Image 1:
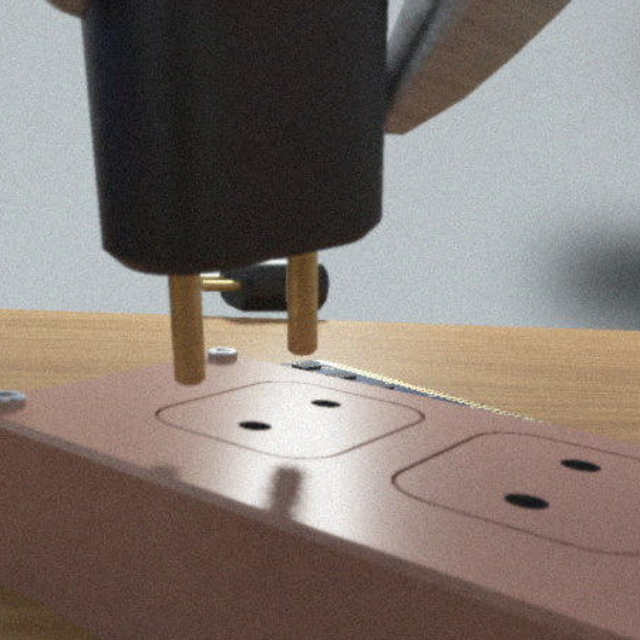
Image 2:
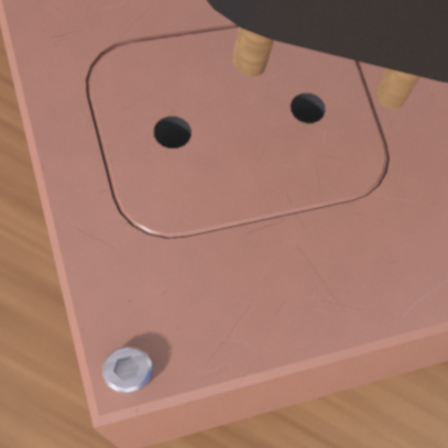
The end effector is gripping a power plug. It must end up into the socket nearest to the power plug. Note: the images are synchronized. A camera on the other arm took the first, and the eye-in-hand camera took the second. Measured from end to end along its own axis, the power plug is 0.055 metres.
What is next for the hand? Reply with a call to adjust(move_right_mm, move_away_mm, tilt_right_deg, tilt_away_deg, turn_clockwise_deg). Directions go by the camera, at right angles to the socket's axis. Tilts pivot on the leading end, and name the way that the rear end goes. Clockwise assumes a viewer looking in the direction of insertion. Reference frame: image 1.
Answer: adjust(7.0, 7.8, 5, 8, -20)
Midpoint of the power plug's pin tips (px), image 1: x=248, y=366
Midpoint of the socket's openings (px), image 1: x=292, y=414
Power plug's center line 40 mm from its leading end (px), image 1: x=238, y=66
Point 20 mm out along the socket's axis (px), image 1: x=303, y=283
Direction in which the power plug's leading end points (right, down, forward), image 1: [0.07, 0.92, 0.39]
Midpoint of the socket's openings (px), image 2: x=241, y=119
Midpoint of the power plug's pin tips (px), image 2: x=321, y=81
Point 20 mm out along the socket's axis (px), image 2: x=239, y=30
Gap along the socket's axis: 0.9 cm
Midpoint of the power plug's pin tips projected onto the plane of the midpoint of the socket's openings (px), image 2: x=316, y=115
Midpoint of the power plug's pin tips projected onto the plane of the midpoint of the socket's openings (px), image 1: x=243, y=424
